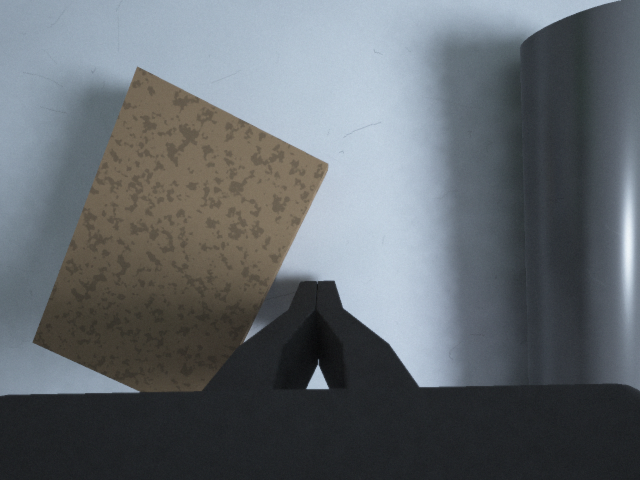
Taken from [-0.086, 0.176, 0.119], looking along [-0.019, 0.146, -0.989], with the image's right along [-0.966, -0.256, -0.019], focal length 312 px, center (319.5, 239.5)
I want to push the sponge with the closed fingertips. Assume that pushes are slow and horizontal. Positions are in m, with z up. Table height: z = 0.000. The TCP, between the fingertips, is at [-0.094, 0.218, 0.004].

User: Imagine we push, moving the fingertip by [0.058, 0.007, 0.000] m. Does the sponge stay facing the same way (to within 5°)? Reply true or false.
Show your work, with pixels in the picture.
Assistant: The push goes from [318, 306] to [167, 286].
In the picture, it goes mostly left.
The center of mass is at [190, 250]. Projected to the push's height, it's at [200, 246].
The push's line passes below the center of mass.
Pushing left, below the center of mass, turns it clockwise.
Answer: false

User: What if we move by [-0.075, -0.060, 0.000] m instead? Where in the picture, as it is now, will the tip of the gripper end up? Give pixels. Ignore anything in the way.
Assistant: [560, 205]
